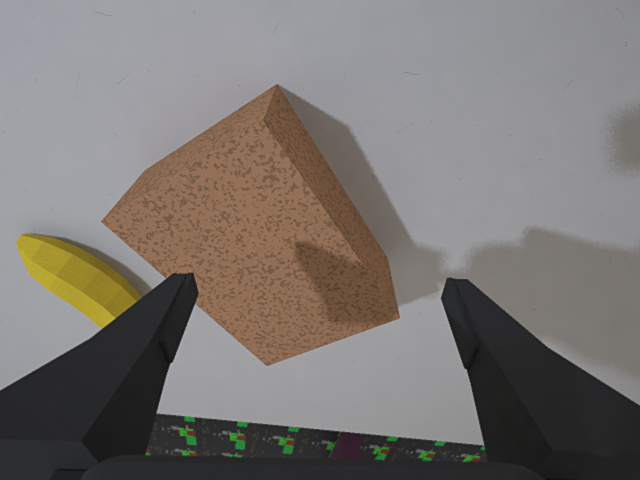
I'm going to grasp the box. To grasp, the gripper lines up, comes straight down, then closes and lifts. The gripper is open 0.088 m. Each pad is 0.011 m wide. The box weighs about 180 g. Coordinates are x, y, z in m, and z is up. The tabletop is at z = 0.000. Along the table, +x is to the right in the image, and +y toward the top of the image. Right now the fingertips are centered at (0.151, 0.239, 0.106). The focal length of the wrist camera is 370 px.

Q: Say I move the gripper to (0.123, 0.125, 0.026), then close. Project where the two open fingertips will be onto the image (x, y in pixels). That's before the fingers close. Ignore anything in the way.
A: (219, 320) and (342, 322)

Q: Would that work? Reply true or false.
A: false
